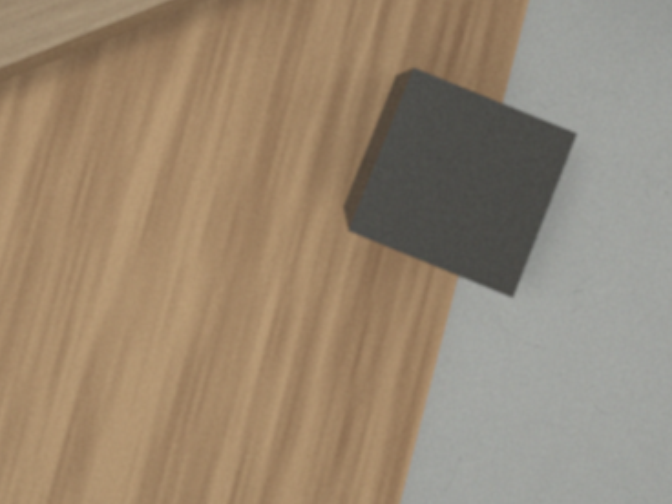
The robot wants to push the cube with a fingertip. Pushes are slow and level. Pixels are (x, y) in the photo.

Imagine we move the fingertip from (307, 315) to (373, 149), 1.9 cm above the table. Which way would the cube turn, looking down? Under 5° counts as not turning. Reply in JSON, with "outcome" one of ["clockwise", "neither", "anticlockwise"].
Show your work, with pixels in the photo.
In the photo, it goes mostly up.
The center of mass is at (447, 174).
The push's line passes left of the center of mass.
Pushing up, left of the center of mass, turns it clockwise.
Answer: {"outcome": "clockwise"}
